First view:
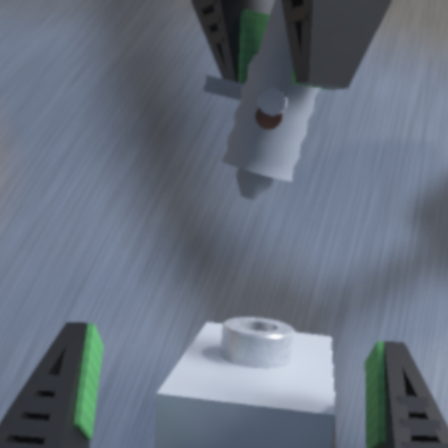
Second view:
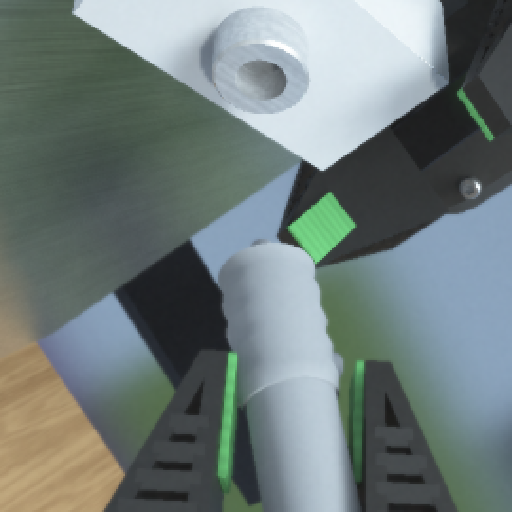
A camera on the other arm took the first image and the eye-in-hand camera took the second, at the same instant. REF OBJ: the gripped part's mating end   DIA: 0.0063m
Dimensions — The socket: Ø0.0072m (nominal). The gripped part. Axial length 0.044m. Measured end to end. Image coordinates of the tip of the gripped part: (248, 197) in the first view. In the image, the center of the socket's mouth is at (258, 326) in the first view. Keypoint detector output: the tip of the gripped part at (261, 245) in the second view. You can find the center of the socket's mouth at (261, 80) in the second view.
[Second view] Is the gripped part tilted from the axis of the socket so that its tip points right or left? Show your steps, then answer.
Tip at (261, 245)
30 mm back along its center line: (299, 445)
If it were straight, that would be at (258, 458)
The difference has a component of 40.3 px right
At about 8.49 px/mm, that's 40.3 / 8.49 = 4.7 mm
Its back end leans asin(4.7 / 30) = 9° that way, so its tip points left
So: left

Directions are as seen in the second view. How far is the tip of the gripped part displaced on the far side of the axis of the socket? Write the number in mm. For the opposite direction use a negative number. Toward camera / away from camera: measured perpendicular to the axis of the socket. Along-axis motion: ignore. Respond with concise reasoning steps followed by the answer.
The second view: tip at (261, 245), socket at (261, 80)
The first view: tip at (248, 197), socket at (258, 326)
Let g be the gap along the axis, d the offset away from the second view's camera, and s the offset to the right in the second view
s ≈ 0.3 mm
In the second view it looks 20.2 mm out along the axis: 0.71 g + 0.71 d = 20.2
In the first view it looks 22.0 mm out along the axis: 0.97 g - 0.14 d - 0.2 s = 22.0
Solving: g = 23.5 mm, d = 5.0 mm
So: 5.0

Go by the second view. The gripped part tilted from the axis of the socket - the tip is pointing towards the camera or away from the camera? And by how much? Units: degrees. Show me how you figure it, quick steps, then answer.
If it were straight, the gripped part would be seen about 56° from end-on
It's seen about 50° from end-on
Its back end leans 56 - 50 = 6° towards the camera, so its tip points away from the camera
So: 6 degrees away
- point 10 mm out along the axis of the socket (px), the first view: (263, 273)
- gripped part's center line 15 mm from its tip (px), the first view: (272, 115)
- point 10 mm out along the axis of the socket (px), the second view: (260, 138)
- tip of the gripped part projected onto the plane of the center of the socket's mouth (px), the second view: (262, 107)
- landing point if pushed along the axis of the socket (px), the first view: (236, 328)

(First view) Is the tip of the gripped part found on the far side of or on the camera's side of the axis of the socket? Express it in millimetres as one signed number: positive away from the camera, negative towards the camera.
-3.1

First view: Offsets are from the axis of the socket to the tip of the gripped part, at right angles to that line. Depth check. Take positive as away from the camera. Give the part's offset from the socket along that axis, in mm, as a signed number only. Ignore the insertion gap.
-3.1

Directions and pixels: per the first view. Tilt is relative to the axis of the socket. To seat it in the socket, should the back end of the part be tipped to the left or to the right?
left

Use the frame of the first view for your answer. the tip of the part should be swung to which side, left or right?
right
